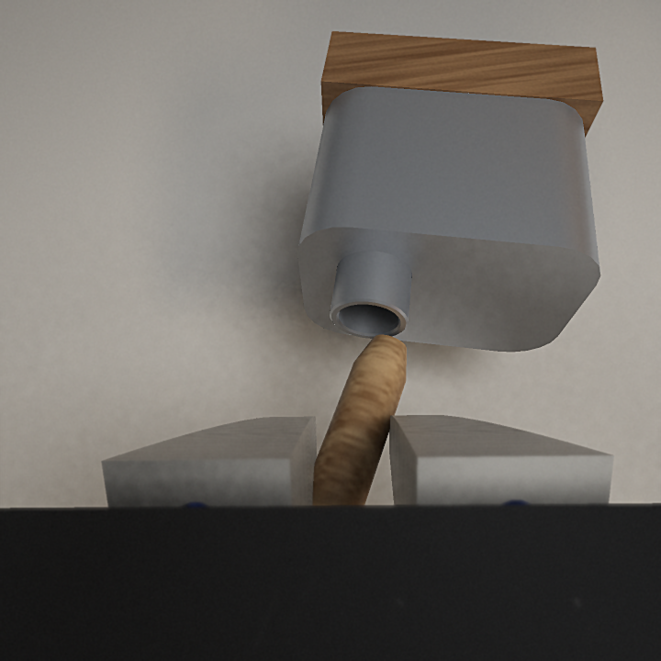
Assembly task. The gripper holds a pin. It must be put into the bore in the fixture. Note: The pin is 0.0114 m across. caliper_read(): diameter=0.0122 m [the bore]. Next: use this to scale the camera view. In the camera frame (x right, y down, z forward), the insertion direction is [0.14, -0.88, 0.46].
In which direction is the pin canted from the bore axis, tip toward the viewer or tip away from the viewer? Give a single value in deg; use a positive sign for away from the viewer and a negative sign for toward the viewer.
1
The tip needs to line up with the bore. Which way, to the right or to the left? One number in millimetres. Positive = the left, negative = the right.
4.8
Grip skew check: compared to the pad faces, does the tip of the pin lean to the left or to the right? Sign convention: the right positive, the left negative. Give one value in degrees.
21
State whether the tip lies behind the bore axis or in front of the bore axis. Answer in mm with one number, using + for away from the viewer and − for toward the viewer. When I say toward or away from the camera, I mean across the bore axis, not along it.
7.4
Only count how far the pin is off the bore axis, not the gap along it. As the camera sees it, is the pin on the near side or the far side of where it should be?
the far side
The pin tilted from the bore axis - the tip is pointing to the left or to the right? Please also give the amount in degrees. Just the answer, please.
right, 13 degrees
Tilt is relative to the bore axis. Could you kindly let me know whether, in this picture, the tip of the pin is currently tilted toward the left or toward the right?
The tip is tilted toward the right.
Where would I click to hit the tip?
(389, 344)
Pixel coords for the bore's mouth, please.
(368, 321)
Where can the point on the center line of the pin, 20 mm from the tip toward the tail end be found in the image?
(358, 430)
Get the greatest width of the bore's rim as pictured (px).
61 px
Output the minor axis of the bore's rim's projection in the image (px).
29 px
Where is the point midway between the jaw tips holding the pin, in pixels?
(352, 433)
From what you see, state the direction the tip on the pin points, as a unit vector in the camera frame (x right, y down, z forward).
[0.35, -0.83, 0.44]
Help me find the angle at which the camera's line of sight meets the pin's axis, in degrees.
63 degrees
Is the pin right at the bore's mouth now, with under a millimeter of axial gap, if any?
yes
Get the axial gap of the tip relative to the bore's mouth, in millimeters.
1.0 mm
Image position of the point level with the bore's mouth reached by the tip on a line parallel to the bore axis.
(390, 340)
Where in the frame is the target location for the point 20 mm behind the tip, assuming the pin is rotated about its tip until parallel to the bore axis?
(380, 435)
